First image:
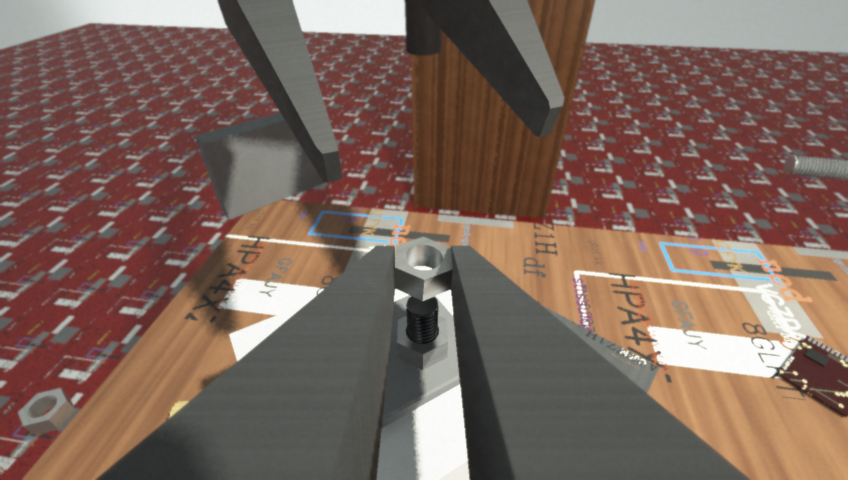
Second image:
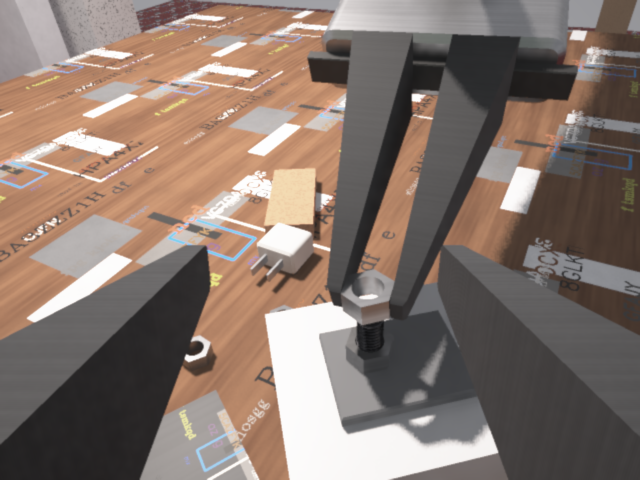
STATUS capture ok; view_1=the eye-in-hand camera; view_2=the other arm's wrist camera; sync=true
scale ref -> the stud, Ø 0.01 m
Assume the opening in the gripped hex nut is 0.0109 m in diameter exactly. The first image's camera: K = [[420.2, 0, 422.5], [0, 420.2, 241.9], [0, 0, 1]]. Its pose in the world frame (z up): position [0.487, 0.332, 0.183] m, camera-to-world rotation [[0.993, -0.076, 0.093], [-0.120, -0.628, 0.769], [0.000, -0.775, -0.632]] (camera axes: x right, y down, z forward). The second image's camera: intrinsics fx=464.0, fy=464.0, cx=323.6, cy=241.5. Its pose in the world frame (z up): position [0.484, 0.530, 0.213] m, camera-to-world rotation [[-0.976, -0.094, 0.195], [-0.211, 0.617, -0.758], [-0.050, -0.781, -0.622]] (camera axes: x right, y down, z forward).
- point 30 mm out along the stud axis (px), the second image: (371, 252)
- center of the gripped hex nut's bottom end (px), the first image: (422, 278)
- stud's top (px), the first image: (422, 303)
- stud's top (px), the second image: (370, 317)
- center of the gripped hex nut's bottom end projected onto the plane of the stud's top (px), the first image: (422, 297)
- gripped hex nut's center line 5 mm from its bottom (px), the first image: (423, 266)
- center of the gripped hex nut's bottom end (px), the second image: (369, 305)
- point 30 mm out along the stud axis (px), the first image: (422, 223)

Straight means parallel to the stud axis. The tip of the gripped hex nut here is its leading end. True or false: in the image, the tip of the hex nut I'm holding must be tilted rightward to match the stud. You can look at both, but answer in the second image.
False

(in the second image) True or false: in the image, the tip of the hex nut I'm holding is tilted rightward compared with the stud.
True
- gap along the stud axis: 8.2 mm

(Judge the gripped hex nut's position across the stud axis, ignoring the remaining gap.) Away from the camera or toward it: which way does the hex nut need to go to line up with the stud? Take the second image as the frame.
away

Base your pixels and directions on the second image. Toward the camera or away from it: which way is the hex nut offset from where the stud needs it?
Toward
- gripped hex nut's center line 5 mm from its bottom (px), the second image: (368, 295)
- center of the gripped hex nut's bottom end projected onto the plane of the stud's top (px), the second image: (368, 321)
